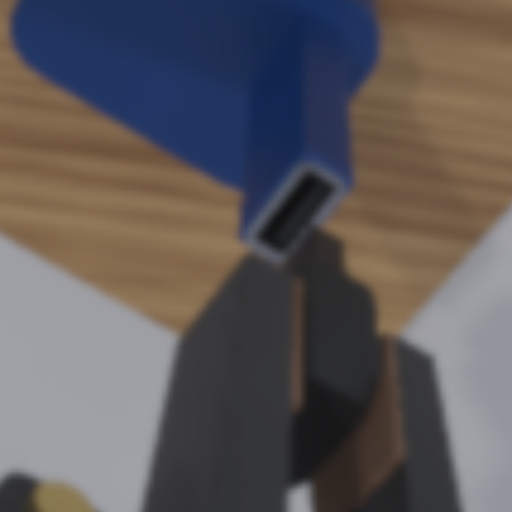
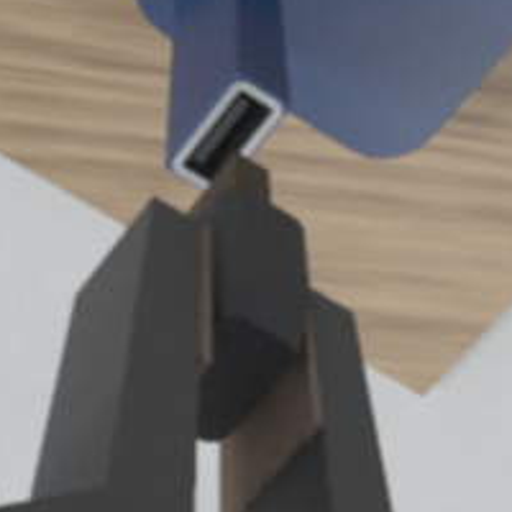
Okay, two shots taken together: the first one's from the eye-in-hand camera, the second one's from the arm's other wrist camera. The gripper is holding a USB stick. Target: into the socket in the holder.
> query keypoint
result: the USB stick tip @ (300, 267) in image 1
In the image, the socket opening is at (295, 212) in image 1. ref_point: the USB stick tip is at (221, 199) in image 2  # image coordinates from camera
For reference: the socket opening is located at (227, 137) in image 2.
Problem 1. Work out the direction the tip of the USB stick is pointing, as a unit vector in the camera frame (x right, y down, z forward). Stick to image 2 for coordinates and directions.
[0.00, -0.48, 0.88]
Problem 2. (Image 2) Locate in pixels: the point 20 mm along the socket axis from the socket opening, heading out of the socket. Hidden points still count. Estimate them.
(228, 231)
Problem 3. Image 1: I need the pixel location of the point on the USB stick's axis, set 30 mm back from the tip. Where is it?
(299, 429)
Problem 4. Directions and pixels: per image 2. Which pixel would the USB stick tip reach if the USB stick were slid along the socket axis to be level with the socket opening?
(220, 139)
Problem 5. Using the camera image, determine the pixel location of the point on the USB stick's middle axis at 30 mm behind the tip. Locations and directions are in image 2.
(222, 374)
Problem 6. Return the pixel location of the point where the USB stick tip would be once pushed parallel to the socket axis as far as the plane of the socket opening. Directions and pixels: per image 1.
(300, 211)
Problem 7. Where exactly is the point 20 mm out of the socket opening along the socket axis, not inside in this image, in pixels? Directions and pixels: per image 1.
(293, 301)
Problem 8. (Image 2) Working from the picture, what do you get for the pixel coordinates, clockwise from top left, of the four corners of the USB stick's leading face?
(236, 149), (270, 170), (207, 247), (172, 228)
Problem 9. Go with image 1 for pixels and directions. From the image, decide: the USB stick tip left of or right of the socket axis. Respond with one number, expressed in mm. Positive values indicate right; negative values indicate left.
0.7
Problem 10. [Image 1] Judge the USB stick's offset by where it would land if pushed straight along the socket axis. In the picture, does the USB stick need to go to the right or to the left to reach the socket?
It needs to go to the left.
